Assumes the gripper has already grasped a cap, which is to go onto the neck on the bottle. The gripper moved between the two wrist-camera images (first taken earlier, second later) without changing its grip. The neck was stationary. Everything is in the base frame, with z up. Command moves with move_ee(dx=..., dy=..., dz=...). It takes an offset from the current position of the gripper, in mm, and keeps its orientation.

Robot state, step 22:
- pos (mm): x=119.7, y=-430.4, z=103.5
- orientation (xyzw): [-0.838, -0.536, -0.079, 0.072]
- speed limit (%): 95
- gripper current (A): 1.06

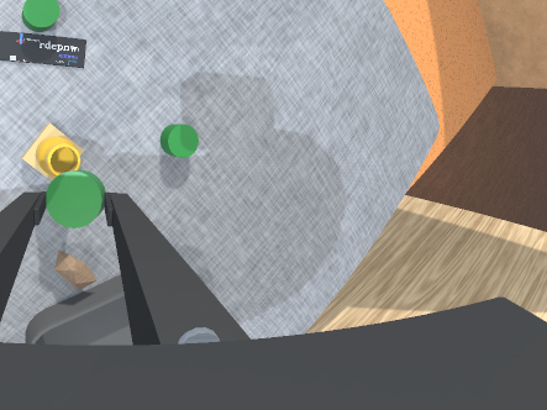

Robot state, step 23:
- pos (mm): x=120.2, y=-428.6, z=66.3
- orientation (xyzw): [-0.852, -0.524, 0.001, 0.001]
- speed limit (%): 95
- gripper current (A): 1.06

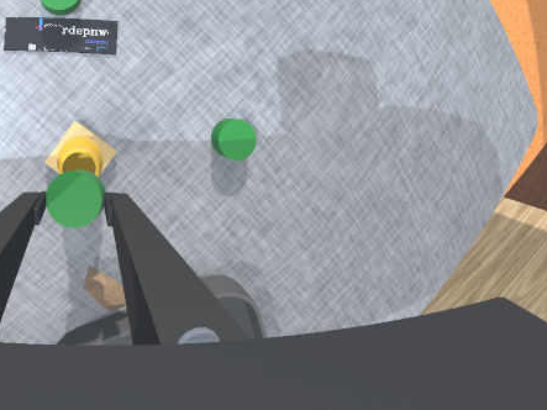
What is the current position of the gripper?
x=120.2, y=-428.6, z=66.3

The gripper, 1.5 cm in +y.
move_ee(dx=0.0, dy=15.0, dz=0.0)

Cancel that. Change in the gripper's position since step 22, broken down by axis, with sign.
x=0.5, y=1.8, z=-37.2
